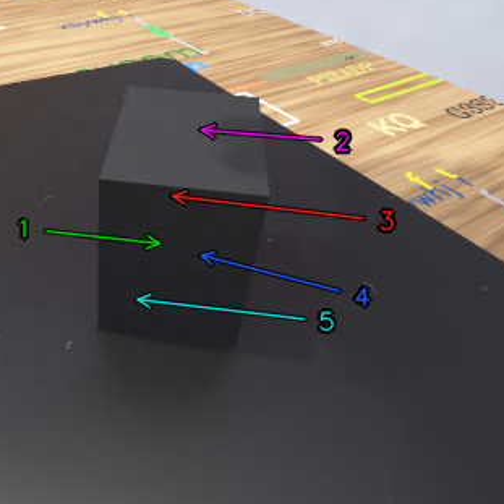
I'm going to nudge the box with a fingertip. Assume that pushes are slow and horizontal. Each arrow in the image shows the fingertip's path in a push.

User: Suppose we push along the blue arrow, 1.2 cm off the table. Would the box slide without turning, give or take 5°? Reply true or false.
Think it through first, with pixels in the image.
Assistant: The push goes from [339, 291] to [201, 255].
In the image, it goes mostly left.
The center of mass is at [180, 211]. Projected to the push's height, it's at [175, 251].
The push's line passes through the center of mass.
Pushing left, through the center of mass, slides it with almost no turn.
Answer: true
